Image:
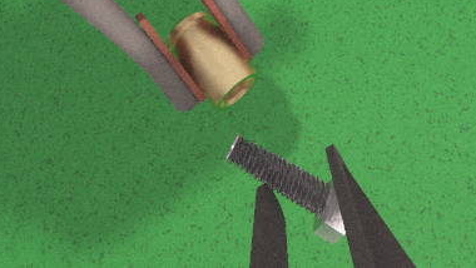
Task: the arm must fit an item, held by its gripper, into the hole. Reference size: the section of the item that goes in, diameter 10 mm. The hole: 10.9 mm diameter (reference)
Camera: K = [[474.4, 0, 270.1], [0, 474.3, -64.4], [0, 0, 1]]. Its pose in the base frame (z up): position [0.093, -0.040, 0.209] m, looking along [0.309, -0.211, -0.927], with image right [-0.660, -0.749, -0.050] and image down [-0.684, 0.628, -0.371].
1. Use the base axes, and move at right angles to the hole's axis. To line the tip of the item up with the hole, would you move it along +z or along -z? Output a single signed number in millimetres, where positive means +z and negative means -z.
3.5
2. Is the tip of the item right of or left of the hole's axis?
left
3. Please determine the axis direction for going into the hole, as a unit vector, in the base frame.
[0.99, 0.00, -0.15]
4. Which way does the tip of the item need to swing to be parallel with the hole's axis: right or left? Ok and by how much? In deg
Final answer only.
22 deg right
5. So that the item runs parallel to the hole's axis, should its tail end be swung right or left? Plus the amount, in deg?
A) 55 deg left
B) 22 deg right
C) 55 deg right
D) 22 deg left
D
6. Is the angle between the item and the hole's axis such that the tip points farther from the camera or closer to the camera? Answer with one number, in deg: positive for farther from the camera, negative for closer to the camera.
-14
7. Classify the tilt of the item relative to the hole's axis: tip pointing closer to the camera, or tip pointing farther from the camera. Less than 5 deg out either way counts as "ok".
closer
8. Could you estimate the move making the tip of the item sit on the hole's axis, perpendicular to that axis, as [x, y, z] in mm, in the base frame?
[0.5, -11.7, 3.5]
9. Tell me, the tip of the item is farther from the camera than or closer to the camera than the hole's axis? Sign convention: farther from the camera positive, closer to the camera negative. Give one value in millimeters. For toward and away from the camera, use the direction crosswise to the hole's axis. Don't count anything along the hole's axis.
4.5
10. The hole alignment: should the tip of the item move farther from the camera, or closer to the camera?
closer
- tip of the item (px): [231, 146]
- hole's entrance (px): [238, 92]
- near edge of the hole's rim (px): [235, 88]
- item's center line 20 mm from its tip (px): [289, 180]
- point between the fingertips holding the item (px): [304, 176]
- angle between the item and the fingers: 84 deg
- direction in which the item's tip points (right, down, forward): [-0.88, -0.46, 0.11]
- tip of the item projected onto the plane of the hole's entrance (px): [212, 120]
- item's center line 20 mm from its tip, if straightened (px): [273, 203]
